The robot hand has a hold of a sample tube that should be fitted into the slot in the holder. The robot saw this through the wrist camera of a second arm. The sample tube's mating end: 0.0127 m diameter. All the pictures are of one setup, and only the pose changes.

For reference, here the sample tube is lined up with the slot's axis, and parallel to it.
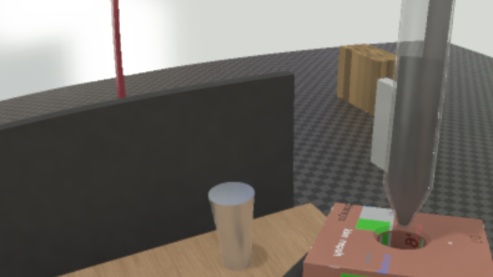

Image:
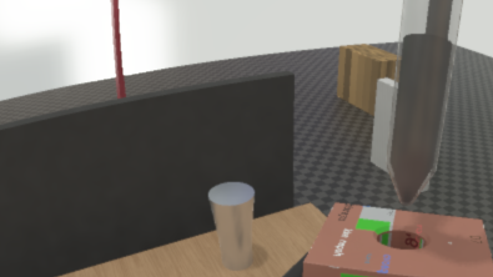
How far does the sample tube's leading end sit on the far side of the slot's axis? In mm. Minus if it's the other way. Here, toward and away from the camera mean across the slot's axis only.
2
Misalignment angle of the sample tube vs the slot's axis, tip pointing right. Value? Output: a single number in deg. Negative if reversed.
-1
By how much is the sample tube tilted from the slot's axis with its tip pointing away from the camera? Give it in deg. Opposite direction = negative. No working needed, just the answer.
16
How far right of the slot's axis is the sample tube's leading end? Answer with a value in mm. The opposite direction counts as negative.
0
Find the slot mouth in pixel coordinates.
(402, 236)

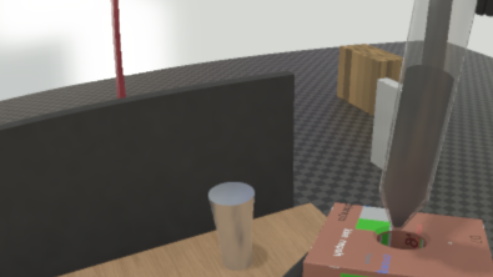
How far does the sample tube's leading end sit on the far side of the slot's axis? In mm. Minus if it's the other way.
1
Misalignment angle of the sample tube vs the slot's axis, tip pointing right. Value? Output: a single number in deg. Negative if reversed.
-5
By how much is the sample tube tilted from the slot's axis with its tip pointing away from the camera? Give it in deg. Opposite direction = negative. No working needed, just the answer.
18
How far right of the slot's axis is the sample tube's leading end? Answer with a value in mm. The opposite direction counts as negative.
-2
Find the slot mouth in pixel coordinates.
(402, 236)
